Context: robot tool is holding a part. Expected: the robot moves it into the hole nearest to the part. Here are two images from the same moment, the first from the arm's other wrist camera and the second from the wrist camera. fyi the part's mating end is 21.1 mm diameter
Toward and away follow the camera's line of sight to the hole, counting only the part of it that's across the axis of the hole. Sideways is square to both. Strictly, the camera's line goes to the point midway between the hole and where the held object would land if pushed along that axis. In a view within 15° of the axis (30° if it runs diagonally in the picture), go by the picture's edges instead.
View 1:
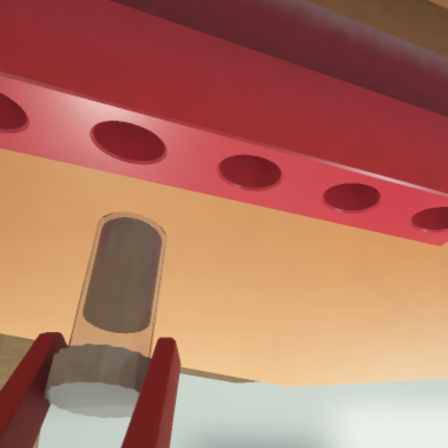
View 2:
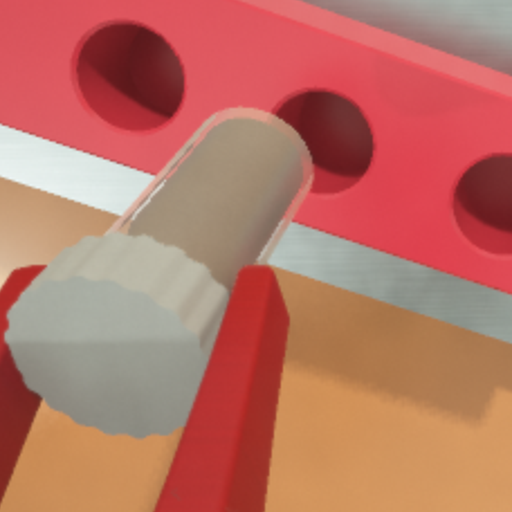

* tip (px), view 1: (133, 232)
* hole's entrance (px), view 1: (129, 144)
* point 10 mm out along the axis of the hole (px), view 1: (125, 171)
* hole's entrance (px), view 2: (320, 144)
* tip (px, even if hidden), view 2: (255, 160)
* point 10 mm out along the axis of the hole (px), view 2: (307, 153)
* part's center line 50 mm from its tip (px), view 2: (132, 330)
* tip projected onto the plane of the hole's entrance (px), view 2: (300, 132)
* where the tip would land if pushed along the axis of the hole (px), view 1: (144, 149)
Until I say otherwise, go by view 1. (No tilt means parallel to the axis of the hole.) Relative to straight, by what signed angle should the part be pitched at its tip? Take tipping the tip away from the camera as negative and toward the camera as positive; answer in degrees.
+16°
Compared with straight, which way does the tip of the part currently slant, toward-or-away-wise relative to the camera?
Away from the camera
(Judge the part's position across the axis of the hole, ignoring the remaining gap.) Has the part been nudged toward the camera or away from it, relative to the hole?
Away from it
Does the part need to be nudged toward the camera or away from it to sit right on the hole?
Toward it
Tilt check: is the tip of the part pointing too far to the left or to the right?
right
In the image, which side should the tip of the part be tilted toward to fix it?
Left
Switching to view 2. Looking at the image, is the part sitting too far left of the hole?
Yes
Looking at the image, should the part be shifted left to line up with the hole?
No
